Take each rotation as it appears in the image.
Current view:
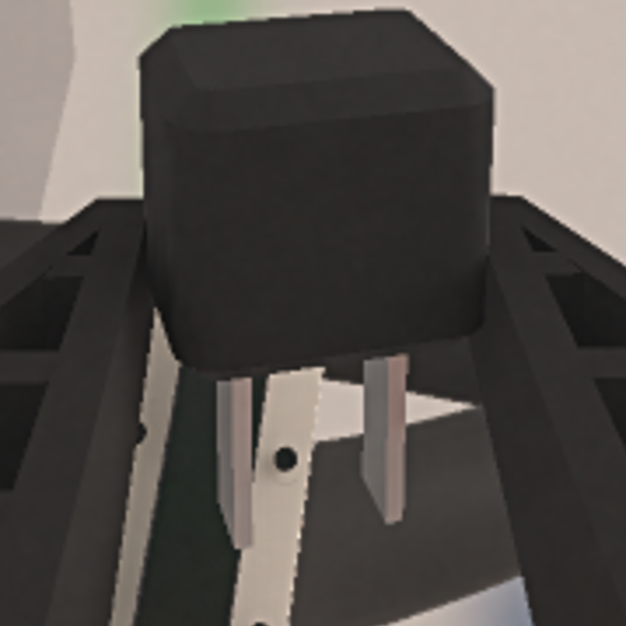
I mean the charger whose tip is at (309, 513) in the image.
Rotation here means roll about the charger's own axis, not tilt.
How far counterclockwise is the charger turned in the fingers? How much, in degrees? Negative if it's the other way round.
14.0
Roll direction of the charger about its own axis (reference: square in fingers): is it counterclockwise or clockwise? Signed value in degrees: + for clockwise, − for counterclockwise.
-14.0
